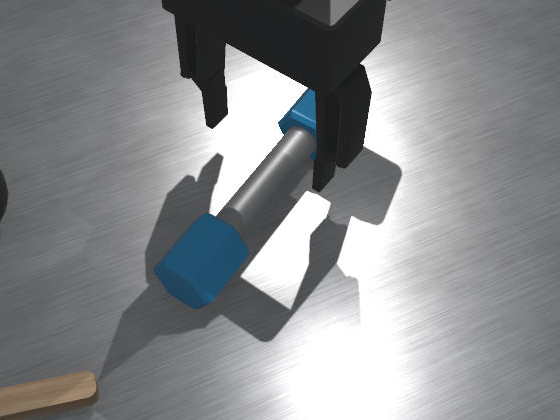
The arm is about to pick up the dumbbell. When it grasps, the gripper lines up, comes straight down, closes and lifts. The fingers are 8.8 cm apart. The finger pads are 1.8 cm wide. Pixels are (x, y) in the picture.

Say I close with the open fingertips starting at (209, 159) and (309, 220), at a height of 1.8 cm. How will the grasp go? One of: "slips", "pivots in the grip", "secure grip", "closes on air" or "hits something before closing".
secure grip
